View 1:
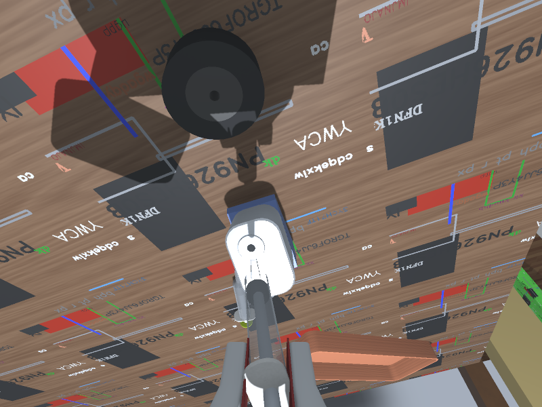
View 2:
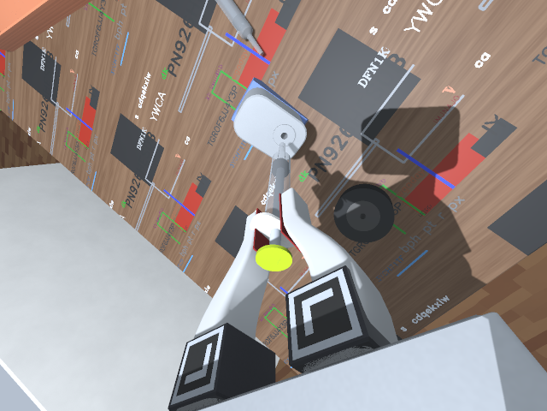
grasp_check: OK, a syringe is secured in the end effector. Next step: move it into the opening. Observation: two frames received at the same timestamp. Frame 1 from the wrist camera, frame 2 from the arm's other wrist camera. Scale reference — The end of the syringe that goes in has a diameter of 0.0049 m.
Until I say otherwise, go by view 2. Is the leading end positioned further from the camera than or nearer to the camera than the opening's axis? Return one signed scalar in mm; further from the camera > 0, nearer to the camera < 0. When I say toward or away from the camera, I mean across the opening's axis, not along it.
0.4
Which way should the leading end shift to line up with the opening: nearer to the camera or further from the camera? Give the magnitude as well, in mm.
0.4 mm nearer
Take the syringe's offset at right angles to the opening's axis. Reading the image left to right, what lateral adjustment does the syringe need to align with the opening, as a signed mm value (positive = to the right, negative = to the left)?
+2.8 mm
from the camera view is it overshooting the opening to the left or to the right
to the left
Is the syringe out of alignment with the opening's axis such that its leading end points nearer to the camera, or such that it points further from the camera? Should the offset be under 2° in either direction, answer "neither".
Nearer
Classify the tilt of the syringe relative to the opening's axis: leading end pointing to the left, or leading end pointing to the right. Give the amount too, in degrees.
7° right
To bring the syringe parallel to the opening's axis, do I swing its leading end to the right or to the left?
Left
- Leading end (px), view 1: (253,260)
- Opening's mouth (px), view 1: (251,248)
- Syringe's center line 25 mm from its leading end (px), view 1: (256,283)
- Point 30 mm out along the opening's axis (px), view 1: (246,271)
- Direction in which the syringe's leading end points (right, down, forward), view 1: [-0.10, -0.27, 0.96]
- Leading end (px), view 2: (282,144)
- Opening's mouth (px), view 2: (284,135)
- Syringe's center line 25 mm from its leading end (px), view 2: (281,161)
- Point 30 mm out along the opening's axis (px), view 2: (288,150)
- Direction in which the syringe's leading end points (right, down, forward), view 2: [0.06, -0.62, 0.78]
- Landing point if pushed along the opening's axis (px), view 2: (280,137)
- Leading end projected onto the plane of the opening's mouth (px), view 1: (255,249)
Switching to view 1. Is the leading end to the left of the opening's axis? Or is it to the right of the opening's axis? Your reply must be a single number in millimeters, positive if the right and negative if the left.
2.8
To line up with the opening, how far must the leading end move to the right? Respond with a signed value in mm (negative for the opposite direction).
-2.8
